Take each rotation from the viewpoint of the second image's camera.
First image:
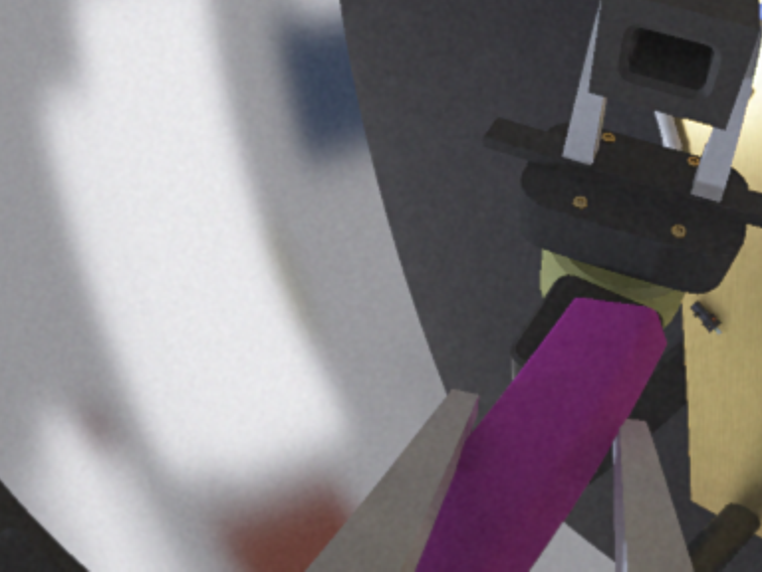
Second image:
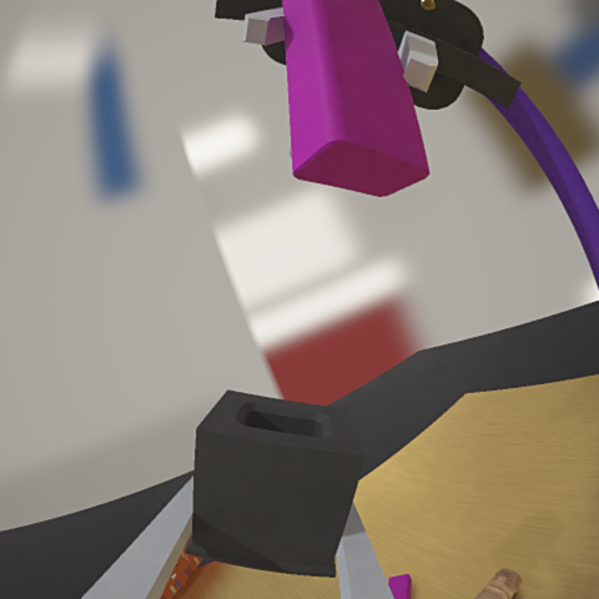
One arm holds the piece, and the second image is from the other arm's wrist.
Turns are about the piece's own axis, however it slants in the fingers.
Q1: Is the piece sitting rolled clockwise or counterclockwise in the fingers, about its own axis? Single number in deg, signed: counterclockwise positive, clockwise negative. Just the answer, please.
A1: -28
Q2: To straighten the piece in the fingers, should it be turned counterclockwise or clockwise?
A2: counterclockwise
